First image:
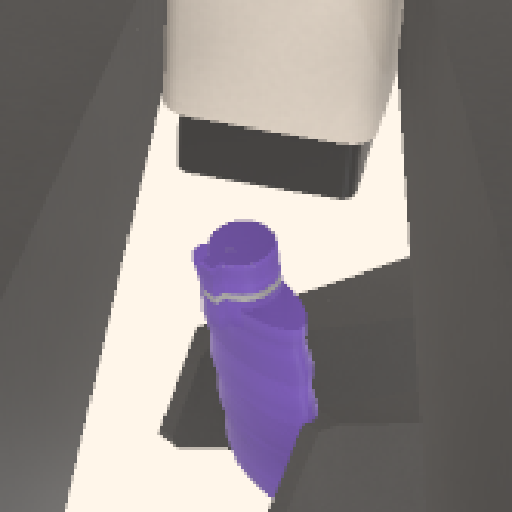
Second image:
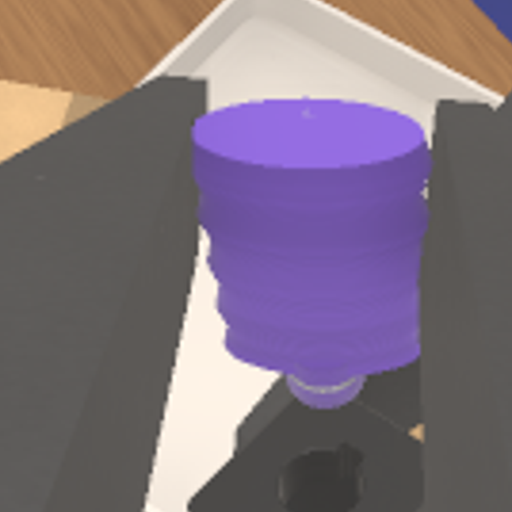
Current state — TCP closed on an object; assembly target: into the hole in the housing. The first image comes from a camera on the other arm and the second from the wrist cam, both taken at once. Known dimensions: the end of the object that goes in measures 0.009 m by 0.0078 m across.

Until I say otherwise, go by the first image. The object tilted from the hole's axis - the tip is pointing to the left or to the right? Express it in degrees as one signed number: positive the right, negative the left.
-8.6

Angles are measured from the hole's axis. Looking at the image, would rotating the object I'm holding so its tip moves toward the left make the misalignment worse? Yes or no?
Yes

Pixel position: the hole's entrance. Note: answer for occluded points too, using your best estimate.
(285, 136)

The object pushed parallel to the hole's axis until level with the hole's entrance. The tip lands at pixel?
(246, 156)

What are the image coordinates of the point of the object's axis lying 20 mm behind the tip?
(259, 362)

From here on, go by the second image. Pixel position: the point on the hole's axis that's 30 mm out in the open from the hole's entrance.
(306, 306)

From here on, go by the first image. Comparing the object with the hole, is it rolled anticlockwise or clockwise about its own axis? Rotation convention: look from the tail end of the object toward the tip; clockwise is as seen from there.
anticlockwise

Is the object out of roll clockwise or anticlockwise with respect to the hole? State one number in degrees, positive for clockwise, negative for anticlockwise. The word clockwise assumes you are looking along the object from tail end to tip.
-36.3

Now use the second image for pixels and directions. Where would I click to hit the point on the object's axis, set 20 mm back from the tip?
(318, 279)

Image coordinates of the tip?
(325, 373)

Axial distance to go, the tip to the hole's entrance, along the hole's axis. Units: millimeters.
11.3 mm

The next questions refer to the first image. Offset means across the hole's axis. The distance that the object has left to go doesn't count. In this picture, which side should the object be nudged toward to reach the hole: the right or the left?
It should be nudged toward the right.

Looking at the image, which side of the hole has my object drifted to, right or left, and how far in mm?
Left, 4.0 mm

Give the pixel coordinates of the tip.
(241, 242)

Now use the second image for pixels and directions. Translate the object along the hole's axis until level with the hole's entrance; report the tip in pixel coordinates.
(329, 435)

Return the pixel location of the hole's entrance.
(320, 484)

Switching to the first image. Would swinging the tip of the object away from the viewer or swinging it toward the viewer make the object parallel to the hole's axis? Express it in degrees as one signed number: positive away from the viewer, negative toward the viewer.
6.8

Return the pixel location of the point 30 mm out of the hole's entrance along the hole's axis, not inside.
(269, 345)

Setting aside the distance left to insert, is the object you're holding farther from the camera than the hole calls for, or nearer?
Nearer

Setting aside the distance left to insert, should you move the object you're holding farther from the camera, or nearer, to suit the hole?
Farther

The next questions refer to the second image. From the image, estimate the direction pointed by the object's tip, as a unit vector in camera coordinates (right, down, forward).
[0.05, 0.63, 0.78]
